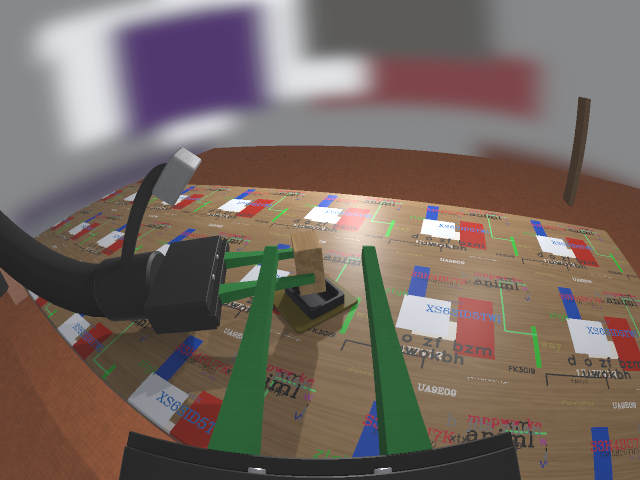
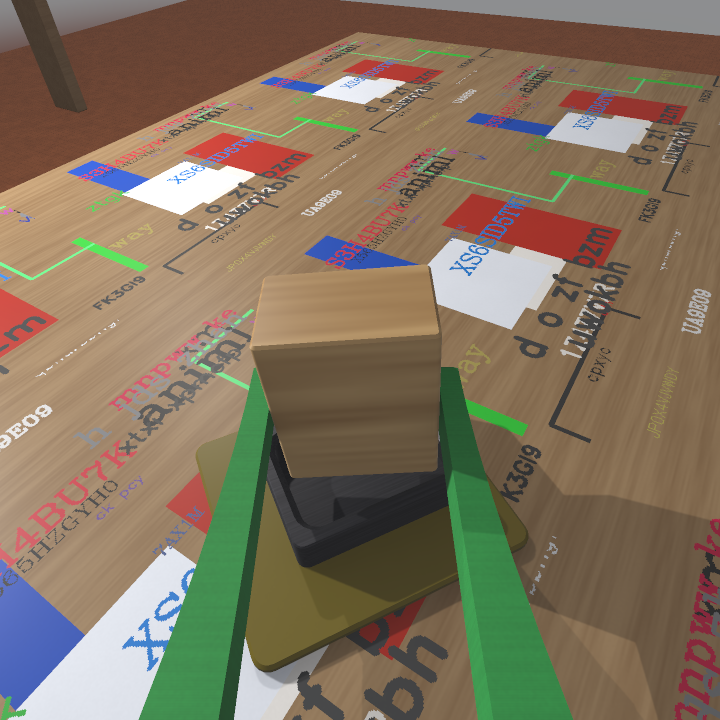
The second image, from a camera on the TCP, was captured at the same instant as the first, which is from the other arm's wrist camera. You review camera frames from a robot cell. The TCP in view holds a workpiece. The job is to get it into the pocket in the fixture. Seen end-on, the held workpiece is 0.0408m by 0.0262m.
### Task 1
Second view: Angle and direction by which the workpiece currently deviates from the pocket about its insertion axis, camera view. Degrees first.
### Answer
24° clockwise
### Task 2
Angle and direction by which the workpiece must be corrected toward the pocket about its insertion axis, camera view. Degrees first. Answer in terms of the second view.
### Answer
24° counterclockwise
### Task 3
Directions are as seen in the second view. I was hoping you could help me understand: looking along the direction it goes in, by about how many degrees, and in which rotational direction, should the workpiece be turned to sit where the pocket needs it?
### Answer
24° counterclockwise
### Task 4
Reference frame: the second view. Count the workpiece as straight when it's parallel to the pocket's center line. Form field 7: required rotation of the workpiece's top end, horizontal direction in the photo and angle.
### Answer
Right, 3°
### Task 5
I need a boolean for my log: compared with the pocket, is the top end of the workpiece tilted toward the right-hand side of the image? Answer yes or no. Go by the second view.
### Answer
no
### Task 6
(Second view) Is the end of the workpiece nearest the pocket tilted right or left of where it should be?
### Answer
right
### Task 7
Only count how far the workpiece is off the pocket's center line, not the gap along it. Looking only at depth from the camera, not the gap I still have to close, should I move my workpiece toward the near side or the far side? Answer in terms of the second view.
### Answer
Toward the far side.
